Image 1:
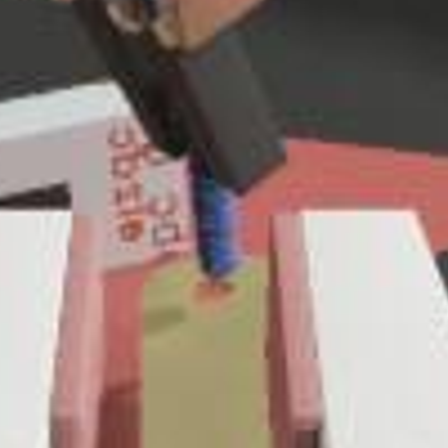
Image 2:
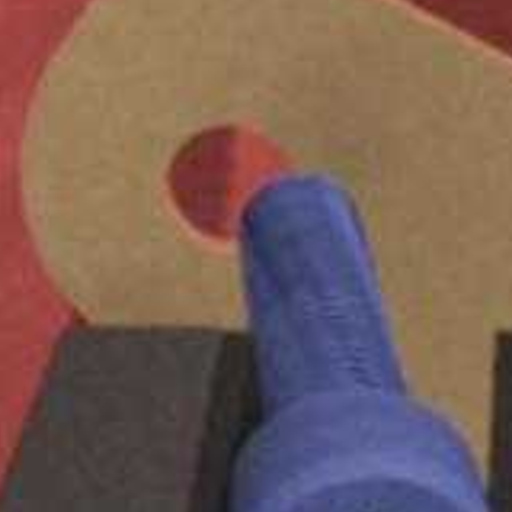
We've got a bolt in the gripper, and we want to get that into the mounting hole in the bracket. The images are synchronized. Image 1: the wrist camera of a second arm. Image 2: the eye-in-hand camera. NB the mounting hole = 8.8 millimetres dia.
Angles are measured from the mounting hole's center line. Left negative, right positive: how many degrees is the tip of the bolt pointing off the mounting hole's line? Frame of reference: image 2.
-8°

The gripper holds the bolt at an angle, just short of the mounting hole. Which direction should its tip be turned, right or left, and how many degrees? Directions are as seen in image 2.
Right, 8 degrees

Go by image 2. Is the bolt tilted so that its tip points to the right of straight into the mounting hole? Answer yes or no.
no

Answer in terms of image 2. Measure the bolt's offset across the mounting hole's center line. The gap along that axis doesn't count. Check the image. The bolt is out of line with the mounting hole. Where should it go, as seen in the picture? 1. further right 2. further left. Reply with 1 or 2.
2

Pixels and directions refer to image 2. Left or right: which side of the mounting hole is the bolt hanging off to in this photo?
right

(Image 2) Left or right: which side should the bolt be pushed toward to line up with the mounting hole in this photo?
left

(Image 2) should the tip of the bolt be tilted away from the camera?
yes

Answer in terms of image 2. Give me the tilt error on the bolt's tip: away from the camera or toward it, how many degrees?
Toward the camera, 3°

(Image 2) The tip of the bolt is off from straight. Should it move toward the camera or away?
away
